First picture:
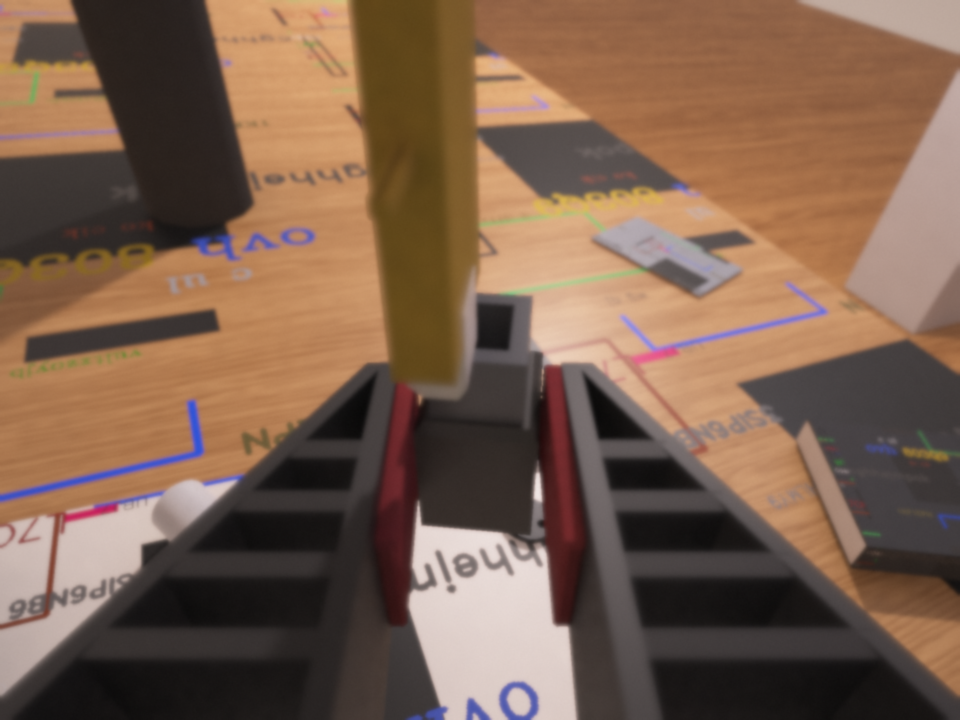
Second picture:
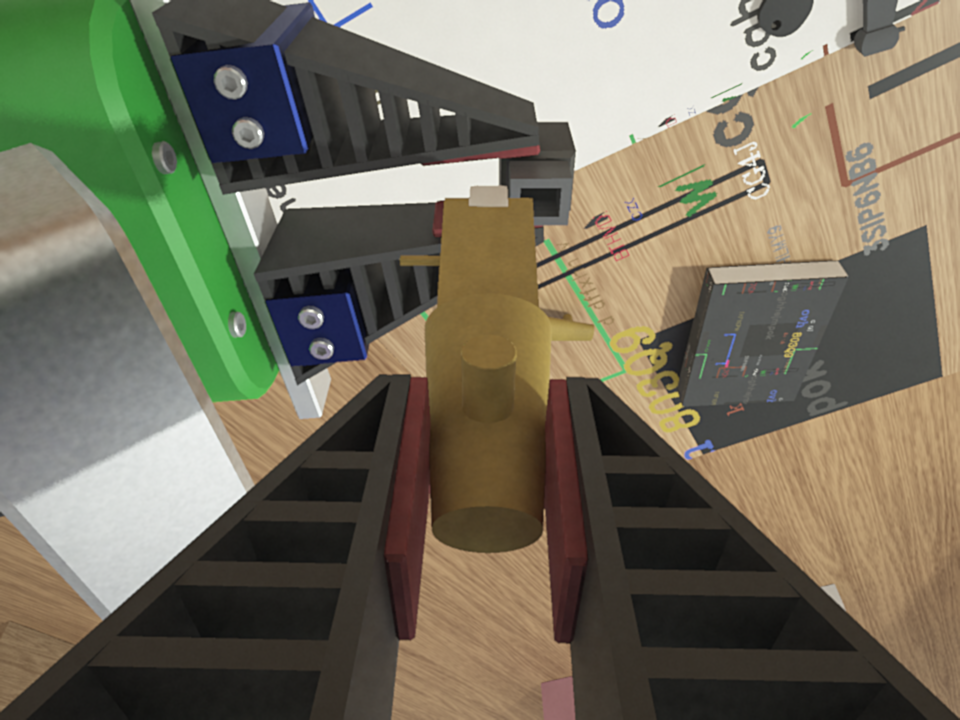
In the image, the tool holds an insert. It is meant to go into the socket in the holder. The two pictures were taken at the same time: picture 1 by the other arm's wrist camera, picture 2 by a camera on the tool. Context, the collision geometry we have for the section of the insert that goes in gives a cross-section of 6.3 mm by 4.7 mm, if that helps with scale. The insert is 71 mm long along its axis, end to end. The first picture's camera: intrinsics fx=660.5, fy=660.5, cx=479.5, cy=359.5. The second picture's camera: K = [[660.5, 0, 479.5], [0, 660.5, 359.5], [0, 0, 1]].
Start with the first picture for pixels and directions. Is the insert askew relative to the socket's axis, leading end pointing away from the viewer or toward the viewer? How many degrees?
Away, 0.6°

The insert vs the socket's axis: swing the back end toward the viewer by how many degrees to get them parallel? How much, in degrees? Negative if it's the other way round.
-0.6

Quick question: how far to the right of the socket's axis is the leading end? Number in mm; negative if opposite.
-3.5

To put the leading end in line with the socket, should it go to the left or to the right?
Right

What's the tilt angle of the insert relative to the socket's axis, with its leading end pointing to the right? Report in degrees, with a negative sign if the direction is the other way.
0.5

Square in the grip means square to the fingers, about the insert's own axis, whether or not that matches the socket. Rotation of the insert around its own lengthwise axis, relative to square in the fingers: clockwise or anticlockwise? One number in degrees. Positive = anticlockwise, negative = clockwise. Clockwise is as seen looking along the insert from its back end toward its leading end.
0.0

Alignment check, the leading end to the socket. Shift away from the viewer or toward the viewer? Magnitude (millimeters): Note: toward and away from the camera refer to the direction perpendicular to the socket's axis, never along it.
Away, 8.9 mm

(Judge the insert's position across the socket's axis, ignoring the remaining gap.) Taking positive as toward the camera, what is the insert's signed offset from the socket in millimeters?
+8.9 mm

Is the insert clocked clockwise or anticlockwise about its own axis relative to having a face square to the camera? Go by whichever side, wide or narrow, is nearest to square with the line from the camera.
Clockwise

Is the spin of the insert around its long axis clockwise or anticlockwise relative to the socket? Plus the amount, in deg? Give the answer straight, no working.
Clockwise, 0.4°

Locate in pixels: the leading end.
(444, 381)

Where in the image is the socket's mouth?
(482, 325)

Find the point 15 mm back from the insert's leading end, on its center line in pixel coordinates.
(434, 221)

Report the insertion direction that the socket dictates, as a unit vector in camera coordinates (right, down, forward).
[0.00, 0.76, 0.65]

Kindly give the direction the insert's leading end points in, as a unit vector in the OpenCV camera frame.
[0.01, 0.76, 0.65]

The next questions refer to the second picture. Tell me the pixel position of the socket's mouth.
(540, 202)

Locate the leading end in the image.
(488, 193)

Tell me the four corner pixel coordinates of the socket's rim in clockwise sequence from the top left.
(520, 188), (561, 188), (559, 216), (519, 216)

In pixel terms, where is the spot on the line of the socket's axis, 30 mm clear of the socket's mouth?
(554, 299)

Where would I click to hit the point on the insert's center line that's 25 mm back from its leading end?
(488, 269)

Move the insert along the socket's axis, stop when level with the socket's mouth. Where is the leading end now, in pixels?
(488, 190)

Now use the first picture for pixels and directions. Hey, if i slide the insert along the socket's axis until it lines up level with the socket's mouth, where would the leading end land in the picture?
(444, 389)
